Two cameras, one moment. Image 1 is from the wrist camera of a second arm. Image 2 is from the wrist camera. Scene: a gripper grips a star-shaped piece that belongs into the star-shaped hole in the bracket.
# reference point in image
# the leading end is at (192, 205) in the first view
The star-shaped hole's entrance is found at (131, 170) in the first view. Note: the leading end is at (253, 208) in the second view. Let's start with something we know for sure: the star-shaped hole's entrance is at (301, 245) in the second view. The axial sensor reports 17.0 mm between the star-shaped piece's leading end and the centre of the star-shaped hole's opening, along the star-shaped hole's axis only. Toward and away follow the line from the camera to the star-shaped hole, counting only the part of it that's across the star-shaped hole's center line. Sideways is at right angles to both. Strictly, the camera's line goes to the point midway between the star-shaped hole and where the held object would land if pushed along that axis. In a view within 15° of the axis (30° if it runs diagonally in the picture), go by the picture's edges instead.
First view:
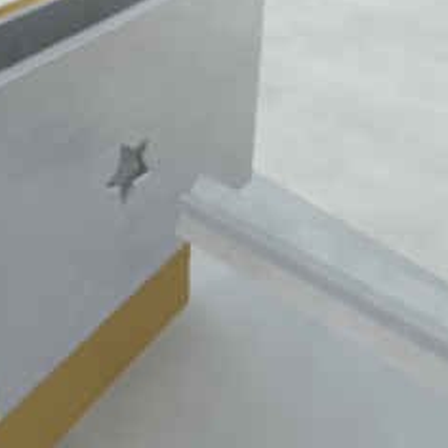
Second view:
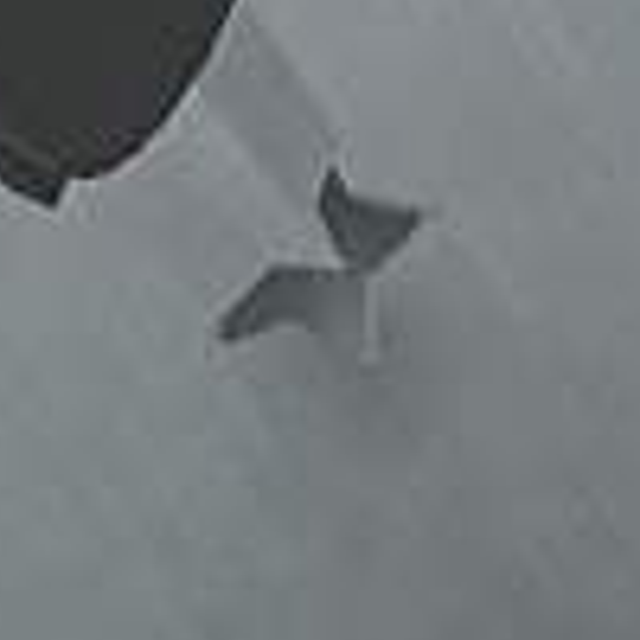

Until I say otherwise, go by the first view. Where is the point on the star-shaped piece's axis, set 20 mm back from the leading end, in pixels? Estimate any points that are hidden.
(287, 257)
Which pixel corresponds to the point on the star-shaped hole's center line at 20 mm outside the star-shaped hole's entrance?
(208, 214)
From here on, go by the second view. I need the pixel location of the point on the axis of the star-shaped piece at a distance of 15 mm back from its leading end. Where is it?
(201, 150)
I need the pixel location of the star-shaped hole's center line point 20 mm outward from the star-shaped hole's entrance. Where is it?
(252, 168)
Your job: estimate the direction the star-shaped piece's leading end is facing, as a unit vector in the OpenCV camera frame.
[0.00, 0.30, 0.95]
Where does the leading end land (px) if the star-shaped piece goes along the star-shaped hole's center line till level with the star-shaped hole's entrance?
(295, 270)
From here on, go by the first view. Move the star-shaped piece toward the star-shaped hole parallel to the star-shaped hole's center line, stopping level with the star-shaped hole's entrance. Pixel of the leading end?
(127, 168)
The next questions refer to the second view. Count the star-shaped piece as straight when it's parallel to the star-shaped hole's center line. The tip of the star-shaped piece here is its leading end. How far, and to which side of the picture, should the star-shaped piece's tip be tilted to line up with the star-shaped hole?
2° to the left
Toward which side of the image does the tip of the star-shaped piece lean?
Right
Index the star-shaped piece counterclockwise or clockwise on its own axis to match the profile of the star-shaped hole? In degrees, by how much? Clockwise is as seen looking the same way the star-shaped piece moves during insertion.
25° clockwise
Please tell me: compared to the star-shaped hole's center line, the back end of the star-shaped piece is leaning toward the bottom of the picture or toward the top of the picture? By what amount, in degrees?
2° down
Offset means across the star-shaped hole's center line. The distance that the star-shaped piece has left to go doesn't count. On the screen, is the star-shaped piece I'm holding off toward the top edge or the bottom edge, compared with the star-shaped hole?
bottom
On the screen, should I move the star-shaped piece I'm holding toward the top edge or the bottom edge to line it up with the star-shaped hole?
top
